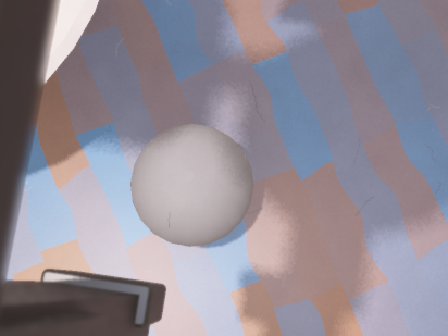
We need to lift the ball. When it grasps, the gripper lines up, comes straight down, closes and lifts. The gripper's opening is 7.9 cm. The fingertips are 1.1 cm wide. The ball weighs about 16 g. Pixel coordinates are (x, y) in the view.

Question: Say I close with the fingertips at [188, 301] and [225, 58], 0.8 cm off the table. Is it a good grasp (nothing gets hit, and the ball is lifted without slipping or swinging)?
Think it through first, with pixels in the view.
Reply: Way in: clear.
The fingers overlap it by 2.9 cm from their tips.
Width at the pads: 3.6 cm
Once gripped, the pads press on it head-on.
Weight: about 16 g
Center of mass: [192, 185], 0.3 cm horizontally from the middle of where it's gripped
The pads can hold that.
Answer: Yes
